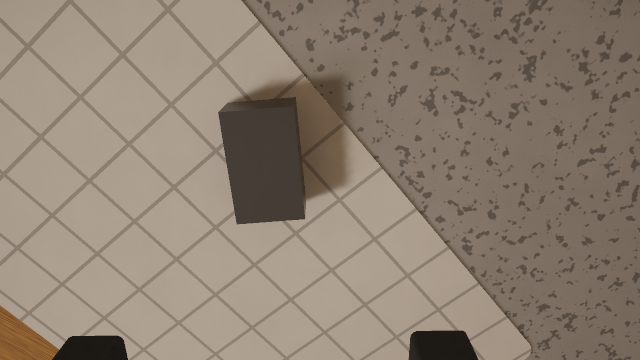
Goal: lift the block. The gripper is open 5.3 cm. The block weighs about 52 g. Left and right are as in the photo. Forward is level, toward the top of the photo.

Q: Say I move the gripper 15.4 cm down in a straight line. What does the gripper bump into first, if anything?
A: The block
